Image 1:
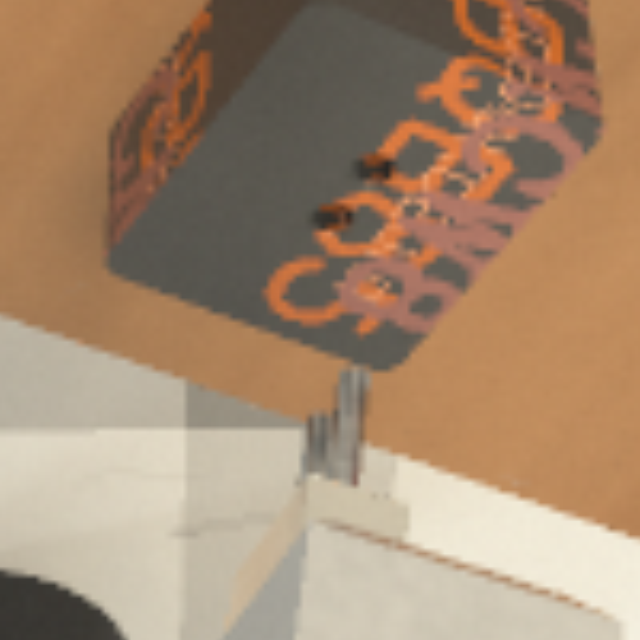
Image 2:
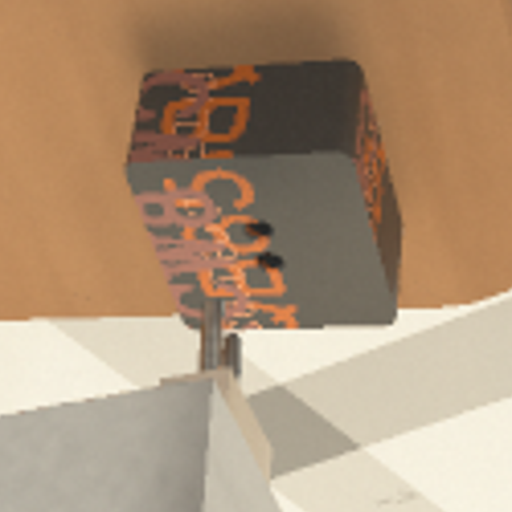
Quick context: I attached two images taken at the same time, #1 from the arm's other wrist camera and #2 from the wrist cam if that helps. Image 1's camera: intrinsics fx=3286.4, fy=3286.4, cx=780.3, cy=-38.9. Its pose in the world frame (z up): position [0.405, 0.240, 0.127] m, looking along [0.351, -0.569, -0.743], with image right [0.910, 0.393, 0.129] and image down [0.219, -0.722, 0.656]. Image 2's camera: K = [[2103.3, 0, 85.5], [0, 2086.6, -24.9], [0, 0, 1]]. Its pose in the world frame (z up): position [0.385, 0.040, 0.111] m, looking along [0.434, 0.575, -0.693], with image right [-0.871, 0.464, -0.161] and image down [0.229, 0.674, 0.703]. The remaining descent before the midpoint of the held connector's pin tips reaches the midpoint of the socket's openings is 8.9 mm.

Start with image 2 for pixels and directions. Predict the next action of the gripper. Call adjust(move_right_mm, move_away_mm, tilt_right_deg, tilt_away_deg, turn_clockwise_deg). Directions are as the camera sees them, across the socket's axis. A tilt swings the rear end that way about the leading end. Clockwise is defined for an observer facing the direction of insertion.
adjust(2.0, 3.1, -3, 7, 7)
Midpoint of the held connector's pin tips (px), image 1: (338, 400)
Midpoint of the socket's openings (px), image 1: (353, 196)
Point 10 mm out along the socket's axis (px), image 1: (361, 363)
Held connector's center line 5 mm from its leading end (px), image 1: (327, 492)
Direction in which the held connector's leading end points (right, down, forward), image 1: [-0.01, -0.68, 0.73]
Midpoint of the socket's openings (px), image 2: (263, 246)
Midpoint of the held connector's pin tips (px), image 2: (223, 322)
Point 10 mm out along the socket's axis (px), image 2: (248, 367)
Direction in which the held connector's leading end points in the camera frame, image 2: [0.11, -0.62, 0.78]
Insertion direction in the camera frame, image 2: [0.16, -0.70, 0.69]
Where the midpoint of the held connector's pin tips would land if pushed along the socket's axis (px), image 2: (238, 215)
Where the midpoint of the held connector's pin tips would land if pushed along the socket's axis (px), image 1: (332, 251)
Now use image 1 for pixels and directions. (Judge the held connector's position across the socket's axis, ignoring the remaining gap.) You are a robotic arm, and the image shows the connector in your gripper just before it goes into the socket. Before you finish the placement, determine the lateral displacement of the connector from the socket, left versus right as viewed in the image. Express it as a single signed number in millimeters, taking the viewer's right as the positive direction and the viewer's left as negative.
-1 mm
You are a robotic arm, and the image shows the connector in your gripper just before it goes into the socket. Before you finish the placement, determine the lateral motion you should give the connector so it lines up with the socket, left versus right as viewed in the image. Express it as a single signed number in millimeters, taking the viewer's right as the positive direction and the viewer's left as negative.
+1 mm
